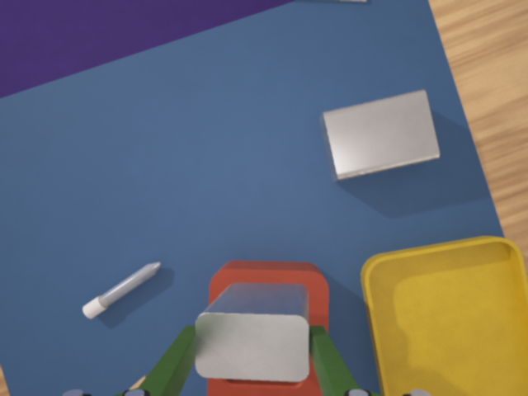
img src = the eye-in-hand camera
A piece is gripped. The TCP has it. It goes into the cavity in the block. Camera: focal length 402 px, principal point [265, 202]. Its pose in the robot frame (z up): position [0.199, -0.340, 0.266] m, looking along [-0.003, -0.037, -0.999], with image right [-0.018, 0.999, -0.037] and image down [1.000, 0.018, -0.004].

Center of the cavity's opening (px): [262, 362]
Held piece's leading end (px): [267, 306]
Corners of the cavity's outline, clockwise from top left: [224, 337], [303, 340], [302, 387], [223, 384]
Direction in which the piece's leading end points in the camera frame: [0.10, 0.01, 0.99]
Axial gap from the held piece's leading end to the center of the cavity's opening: 17 mm
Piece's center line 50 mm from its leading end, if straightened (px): [263, 337]
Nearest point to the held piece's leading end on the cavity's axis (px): [261, 375]
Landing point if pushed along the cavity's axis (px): [268, 298]
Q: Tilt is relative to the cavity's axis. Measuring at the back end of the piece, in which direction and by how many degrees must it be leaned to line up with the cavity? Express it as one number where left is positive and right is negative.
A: -4°
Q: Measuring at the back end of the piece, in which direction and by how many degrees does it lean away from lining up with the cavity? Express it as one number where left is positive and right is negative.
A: +4°
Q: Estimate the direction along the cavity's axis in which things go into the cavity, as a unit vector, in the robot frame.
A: [0.00, 0.00, -1.00]
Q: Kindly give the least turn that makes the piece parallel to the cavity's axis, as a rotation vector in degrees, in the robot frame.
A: [-4, 0, 0]
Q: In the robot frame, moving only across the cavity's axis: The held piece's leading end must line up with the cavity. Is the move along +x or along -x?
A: +x
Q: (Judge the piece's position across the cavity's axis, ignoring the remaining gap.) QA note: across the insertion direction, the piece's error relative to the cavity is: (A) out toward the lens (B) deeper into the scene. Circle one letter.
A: A
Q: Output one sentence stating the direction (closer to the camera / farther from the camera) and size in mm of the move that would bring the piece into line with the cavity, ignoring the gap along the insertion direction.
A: Move it 36 mm farther from the camera.
